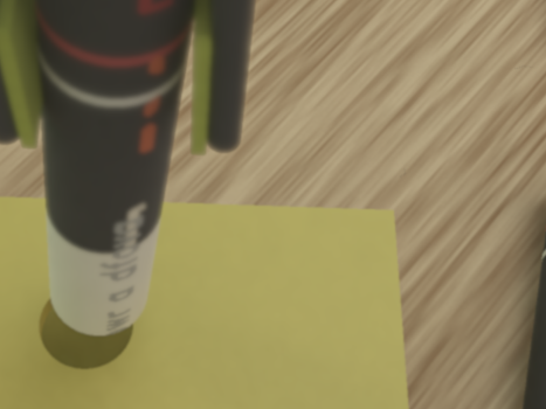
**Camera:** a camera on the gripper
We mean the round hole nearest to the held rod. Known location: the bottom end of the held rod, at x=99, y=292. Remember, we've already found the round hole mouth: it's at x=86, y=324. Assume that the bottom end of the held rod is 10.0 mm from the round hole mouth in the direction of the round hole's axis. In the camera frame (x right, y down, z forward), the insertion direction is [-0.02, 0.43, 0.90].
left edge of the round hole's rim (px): x=39, y=331
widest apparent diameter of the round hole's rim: 95 px
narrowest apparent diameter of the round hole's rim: 87 px
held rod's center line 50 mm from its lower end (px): x=108, y=135
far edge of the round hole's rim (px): x=80, y=281
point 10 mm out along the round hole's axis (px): x=82, y=302
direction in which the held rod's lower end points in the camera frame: [-0.09, 0.43, 0.90]
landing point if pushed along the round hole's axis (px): x=101, y=314
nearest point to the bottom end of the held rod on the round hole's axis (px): x=82, y=302
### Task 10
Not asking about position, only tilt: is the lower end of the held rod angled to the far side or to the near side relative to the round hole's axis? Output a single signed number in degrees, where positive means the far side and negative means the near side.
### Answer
0.9
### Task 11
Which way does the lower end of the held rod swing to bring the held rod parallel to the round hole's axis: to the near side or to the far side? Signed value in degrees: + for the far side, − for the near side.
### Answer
-0.9
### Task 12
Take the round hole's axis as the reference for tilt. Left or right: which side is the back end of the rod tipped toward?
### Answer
Right
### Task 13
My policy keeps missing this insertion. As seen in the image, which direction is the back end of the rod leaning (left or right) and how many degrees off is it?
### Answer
Right, 4.1 degrees
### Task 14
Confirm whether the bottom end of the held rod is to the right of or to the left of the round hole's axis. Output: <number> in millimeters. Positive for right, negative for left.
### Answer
3
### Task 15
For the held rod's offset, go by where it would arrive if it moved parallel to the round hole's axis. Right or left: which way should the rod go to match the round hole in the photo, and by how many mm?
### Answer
Left, 3 mm
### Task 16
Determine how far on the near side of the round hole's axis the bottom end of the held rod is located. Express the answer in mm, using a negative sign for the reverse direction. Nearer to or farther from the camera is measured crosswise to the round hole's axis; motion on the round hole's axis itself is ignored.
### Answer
-1
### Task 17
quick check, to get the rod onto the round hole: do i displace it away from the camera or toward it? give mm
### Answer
toward the camera, 1 mm
